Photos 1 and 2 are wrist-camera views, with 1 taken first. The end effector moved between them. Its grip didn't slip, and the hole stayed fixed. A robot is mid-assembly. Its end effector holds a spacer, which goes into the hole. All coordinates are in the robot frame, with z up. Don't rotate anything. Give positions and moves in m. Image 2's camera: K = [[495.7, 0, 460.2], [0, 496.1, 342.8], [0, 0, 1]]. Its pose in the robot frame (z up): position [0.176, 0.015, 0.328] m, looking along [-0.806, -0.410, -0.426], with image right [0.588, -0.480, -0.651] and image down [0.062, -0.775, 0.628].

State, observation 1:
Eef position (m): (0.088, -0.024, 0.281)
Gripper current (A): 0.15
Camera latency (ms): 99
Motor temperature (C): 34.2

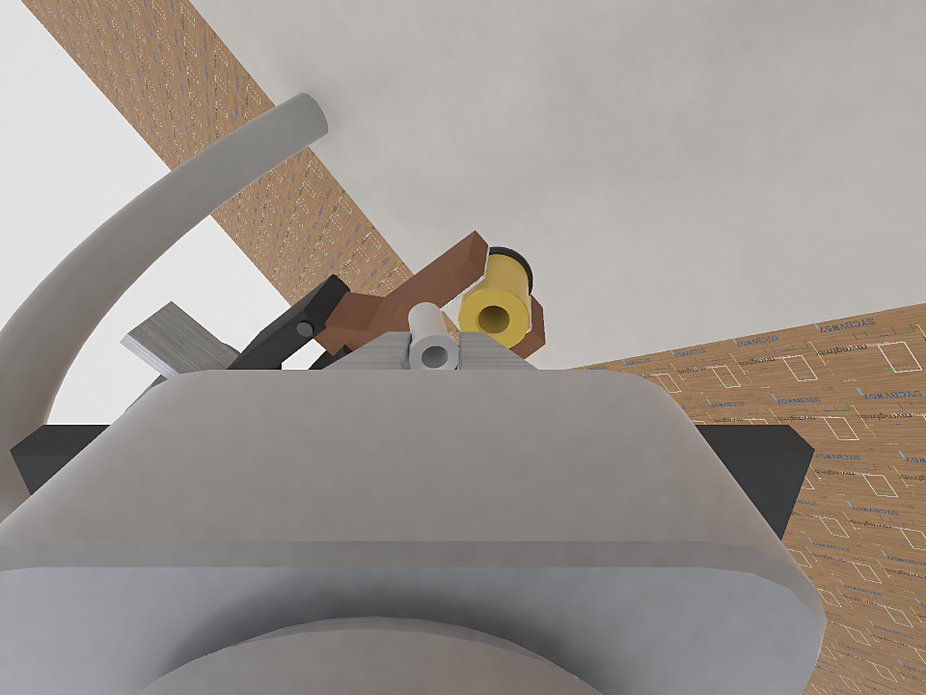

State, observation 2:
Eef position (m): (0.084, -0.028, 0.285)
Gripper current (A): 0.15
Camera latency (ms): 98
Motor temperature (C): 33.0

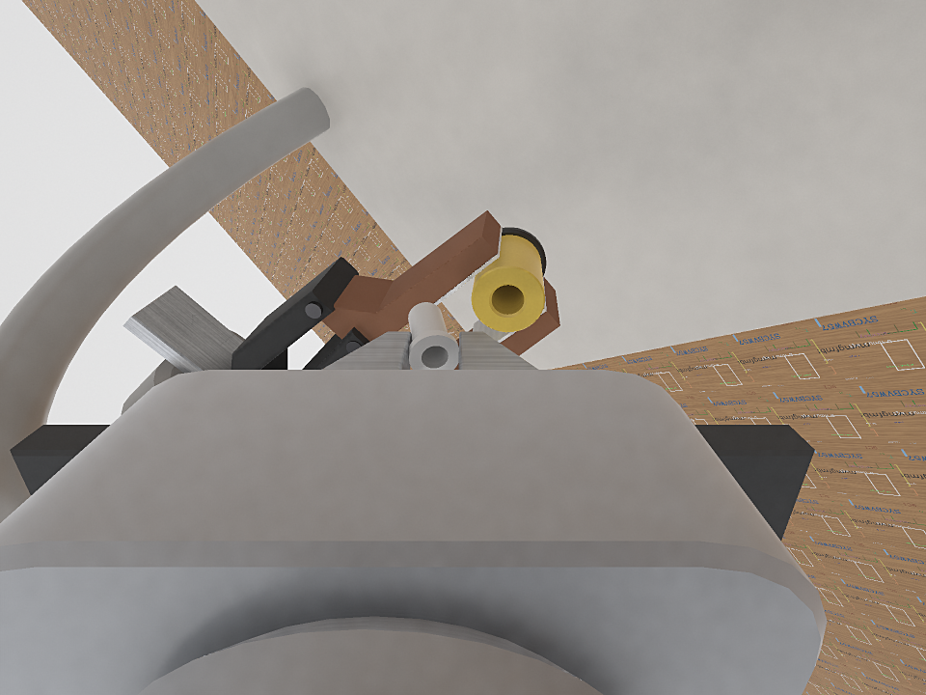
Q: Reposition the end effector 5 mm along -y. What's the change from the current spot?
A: (0.000, -0.005, 0.000)

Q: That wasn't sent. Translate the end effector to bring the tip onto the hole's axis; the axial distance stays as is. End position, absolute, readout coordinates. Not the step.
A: (0.096, -0.038, 0.274)
